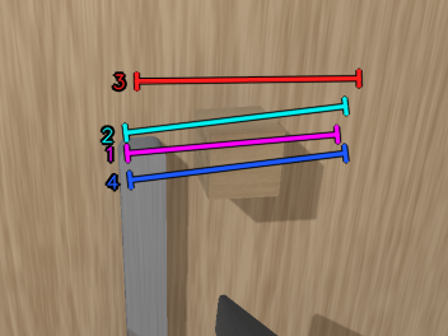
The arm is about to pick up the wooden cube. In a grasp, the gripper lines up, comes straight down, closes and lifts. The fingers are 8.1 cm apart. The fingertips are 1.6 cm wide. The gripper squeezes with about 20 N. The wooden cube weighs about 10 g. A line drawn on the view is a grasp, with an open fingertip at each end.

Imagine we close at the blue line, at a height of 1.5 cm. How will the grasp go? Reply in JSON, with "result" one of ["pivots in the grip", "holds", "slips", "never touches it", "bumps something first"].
{"result": "holds"}
